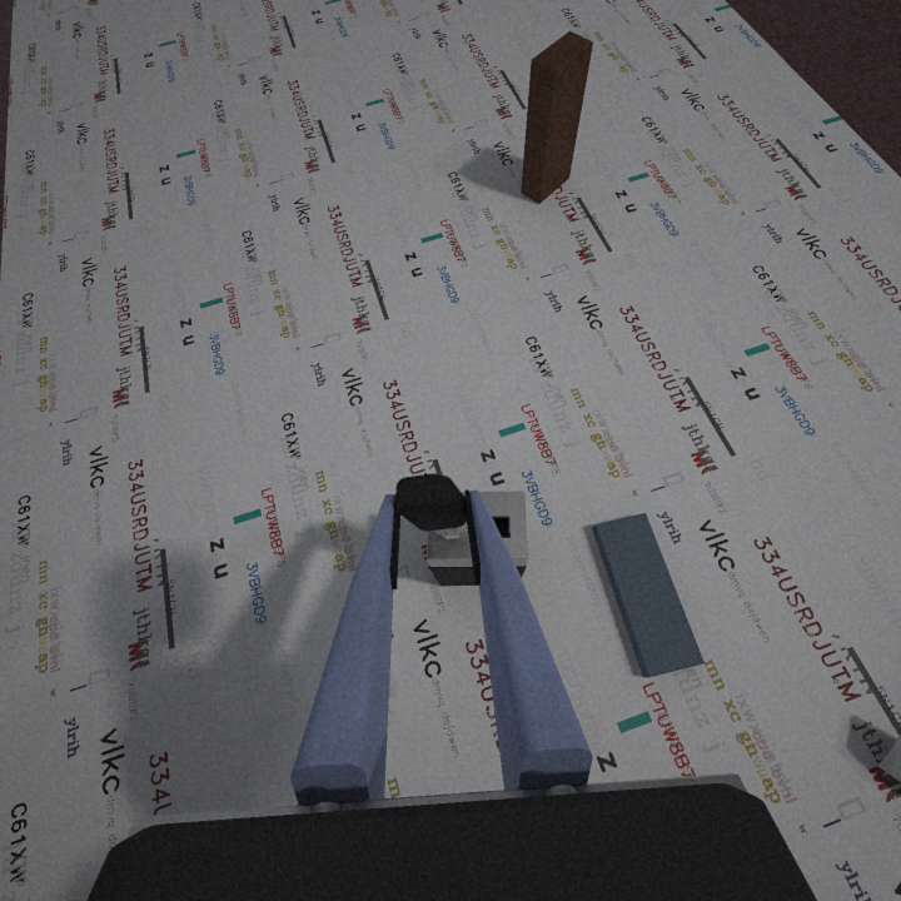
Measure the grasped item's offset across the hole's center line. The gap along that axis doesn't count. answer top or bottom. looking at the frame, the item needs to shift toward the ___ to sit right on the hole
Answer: top
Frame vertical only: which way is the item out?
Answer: Toward the bottom
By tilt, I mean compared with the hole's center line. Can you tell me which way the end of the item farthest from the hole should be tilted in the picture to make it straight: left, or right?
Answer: Right
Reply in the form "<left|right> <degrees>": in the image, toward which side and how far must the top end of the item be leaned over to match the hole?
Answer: right 11
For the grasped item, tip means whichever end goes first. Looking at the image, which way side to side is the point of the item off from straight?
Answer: Right
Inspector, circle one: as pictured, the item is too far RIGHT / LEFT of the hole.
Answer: Left
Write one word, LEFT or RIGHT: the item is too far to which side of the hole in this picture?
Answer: LEFT
